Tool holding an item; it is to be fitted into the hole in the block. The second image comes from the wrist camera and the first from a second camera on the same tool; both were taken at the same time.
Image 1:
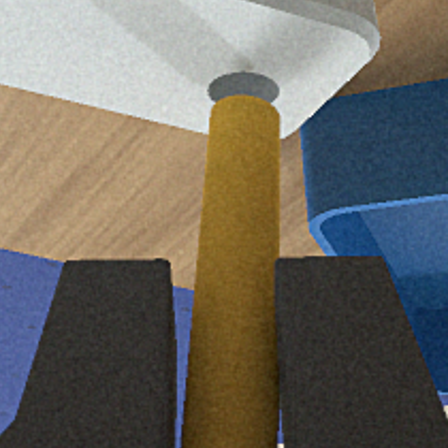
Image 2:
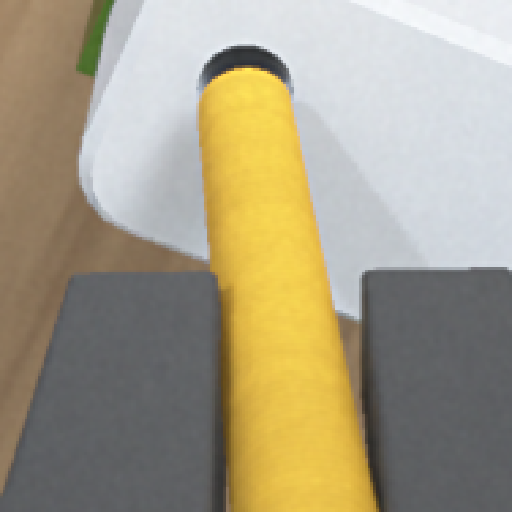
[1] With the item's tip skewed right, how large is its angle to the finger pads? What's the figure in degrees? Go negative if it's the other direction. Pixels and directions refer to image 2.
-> -6
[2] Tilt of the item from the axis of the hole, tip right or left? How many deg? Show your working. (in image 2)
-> Tip at (244, 110)
30 mm back along its center line: (293, 443)
If it were straight, that would be at (254, 394)
The difference has a component of 37.7 px right
At about 16.51 px/mm, that's 37.7 / 16.51 = 2.3 mm
Its back end leans asin(2.3 / 30) = 4° that way, so its tip points left
Final answer: Left, 4°
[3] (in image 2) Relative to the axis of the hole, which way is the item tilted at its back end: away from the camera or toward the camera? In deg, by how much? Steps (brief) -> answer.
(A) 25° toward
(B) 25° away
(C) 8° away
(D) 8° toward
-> If it were straight, the item would be seen about 31° from end-on
It's seen about 39° from end-on
Its back end leans 39 - 31 = 8° away from the camera, so its tip points toward the camera
Final answer: C
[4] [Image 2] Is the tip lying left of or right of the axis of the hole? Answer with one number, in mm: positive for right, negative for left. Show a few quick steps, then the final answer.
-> Tip at (244, 110), hole at (245, 90)
Gap along the axis ≈ 3.3 mm
Pushed straight in, it lands at (243, 89)
Its miss has a component of 1.2 px left
Scale that way ≈ 11.11 px/mm
Offset = 1.2 / 11.11 = 0.1 mm
Final answer: -0.1
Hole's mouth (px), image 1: (243, 91)
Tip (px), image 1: (245, 117)
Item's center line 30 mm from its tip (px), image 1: (230, 421)
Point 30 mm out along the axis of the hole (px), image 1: (253, 393)
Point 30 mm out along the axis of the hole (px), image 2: (254, 352)
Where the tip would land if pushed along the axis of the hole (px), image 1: (244, 91)
